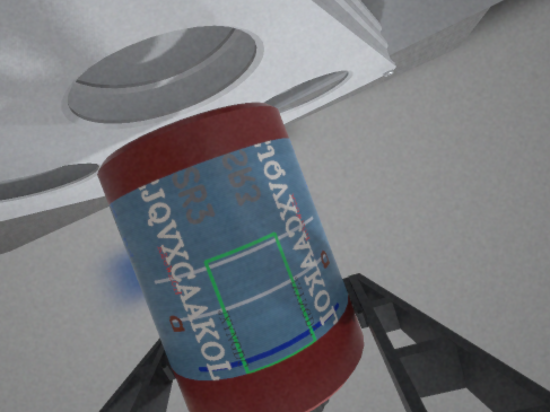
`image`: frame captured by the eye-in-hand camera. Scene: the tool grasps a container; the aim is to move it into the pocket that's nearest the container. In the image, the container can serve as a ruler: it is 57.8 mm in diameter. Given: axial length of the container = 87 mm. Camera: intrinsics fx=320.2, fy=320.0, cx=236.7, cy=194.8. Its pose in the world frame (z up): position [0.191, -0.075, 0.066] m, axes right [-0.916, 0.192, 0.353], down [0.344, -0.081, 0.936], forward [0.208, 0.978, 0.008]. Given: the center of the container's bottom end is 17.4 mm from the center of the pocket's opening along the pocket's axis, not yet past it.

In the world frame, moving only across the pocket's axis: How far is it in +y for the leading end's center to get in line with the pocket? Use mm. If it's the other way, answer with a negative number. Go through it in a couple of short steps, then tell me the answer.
Move right ≈ 0.0 mm, along [-0.96, 0.28, 0.00]
Move away from the camera ≈ 0.0 mm, along [0.28, 0.96, 0.00]
y: 0.0 × 0.28 + 0.0 × 0.96 = 0.0 mm
Final answer: 0.0
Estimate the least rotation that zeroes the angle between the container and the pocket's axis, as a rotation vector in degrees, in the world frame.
[0, 0, 0]
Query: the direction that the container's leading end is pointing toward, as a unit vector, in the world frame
[0.00, -0.01, -1.00]
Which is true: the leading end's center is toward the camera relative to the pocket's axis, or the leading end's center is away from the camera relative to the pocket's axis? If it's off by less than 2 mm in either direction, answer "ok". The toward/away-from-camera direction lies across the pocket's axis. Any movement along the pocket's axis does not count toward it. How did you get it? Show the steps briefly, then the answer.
Leading end at (189, 140), pocket at (169, 88)
Gap along the axis ≈ 17.4 mm
Pushed straight in, it lands at (169, 88)
Its miss has a component of 0.1 px toward the camera
Scale that way ≈ 1.2 px/mm
Offset = 0.1 / 1.2 = 0.1 mm
Final answer: ok
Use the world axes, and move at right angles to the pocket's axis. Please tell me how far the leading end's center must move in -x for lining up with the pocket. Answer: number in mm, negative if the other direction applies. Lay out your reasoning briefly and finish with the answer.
Move right ≈ 0.0 mm, along [-0.96, 0.28, 0.00]
Move away from the camera ≈ 0.0 mm, along [0.28, 0.96, 0.00]
x: 0.0 × -0.96 + 0.0 × 0.28 = 0.0 mm
Final answer: 0.0
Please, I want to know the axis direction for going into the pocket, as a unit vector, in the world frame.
[0.00, 0.00, -1.00]
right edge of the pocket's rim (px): (257, 58)
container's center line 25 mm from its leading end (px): (218, 215)
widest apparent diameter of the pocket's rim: 197 px
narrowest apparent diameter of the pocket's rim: 77 px
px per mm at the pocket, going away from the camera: 1.2
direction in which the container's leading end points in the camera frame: [-0.36, -0.93, -0.01]
